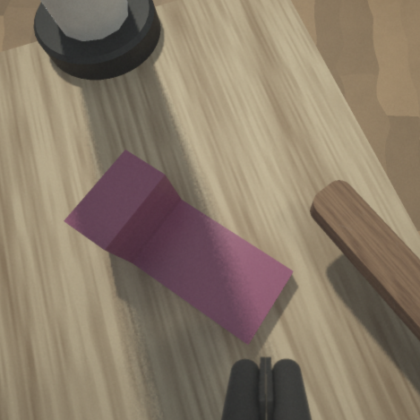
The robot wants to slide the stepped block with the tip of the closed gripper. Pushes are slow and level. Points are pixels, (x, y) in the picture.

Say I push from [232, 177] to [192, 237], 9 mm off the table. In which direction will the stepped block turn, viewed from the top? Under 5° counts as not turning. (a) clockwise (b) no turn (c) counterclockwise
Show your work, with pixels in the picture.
In the picture, it goes mostly down.
The center of mass is at [167, 236]. Projected to the push's height, it's at [171, 239].
The push's line passes right of the center of mass.
Pushing down, right of the center of mass, turns it clockwise.
Answer: a
